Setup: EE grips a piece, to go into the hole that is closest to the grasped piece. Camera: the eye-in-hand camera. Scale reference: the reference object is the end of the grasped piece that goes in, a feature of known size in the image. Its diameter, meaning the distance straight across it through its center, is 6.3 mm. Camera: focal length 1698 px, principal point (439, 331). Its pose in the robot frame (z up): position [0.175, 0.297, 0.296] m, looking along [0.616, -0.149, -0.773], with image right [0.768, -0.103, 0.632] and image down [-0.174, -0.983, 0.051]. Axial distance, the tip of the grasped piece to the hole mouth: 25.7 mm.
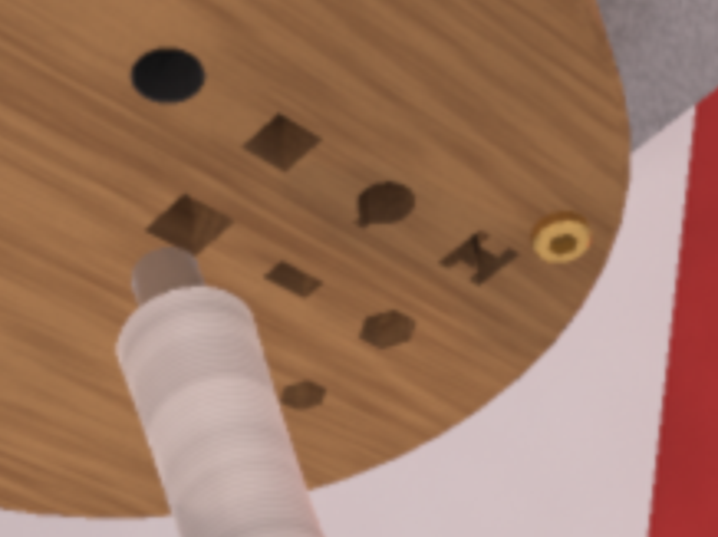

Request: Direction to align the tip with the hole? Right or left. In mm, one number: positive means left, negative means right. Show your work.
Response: Tip at (164, 272), hole at (167, 76)
Gap along the axis ≈ 25.7 mm
Pushed straight in, it lands at (156, 85)
Its miss has a component of 12.4 px left
Scale that way ≈ 10.05 px/mm
Offset = 12.4 / 10.05 = 1.2 mm
Answer: -1.2
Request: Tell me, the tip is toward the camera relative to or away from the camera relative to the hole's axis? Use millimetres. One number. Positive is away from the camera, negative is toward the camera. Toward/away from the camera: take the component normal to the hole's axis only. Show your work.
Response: Tip at (164, 272), hole at (167, 76)
Gap along the axis ≈ 25.7 mm
Pushed straight in, it lands at (156, 85)
Its miss has a component of 9.1 px away from the camera
Scale that way ≈ 7.57 px/mm
Offset = 9.1 / 7.57 = 1.2 mm
Answer: 1.2
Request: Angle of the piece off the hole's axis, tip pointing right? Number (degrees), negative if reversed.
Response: -10
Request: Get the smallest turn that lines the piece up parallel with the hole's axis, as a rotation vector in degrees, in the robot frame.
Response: [8, -8, -3]
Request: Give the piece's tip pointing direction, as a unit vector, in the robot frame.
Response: [0.29, 0.58, -0.76]
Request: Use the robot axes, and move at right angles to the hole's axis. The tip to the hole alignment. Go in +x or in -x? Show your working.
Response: Move right ≈ 1.2 mm, along [0.86, -0.08, 0.50]
Move away from the camera ≈ -1.2 mm, along [0.29, -0.74, -0.60]
x: 1.2 × 0.86 + -1.2 × 0.29 = 0.7 mm
Answer: +x
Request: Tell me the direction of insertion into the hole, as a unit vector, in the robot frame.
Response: [0.42, 0.66, -0.62]
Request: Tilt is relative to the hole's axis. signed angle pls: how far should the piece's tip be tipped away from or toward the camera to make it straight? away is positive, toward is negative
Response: -6°
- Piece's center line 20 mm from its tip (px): (214, 425)
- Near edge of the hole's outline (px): (166, 48)
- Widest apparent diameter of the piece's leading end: 69 px
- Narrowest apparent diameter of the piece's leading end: 51 px
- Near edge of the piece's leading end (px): (162, 246)
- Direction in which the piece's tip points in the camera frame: [-0.32, -0.66, 0.68]
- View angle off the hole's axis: 41 deg
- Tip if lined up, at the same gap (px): (177, 263)
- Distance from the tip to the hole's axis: 1.7 mm
